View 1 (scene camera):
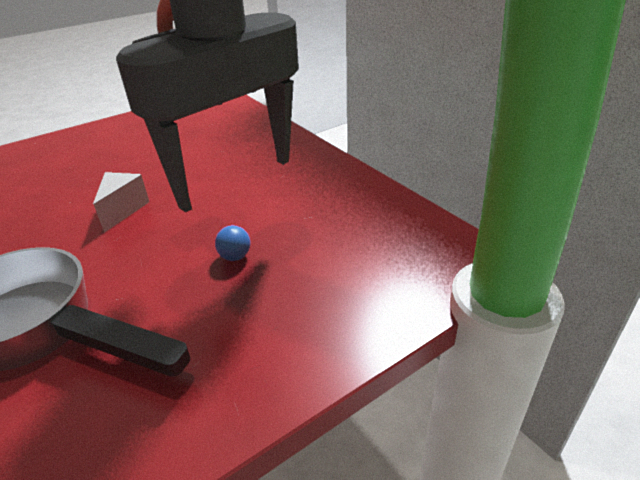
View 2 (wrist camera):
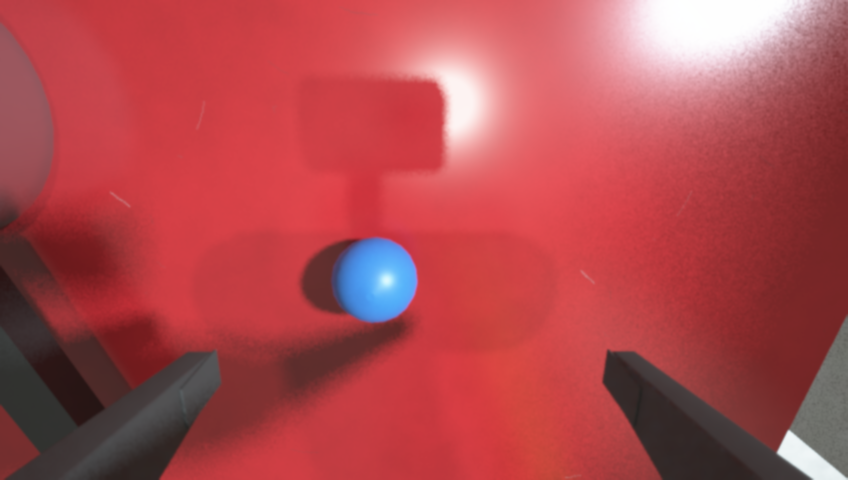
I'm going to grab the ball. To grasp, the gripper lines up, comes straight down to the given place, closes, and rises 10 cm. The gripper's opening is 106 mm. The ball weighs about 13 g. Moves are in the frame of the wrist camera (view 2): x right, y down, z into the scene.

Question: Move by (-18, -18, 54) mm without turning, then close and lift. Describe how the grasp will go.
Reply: It's held firmly, and lifts cleanly.

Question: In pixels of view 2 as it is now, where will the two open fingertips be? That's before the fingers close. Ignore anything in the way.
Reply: (240, 279) and (502, 280)
